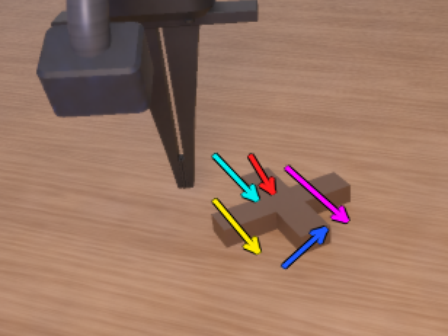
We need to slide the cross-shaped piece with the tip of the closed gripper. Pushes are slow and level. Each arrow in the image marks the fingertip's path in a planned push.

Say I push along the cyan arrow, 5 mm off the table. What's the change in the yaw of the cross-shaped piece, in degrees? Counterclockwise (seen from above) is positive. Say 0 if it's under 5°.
7
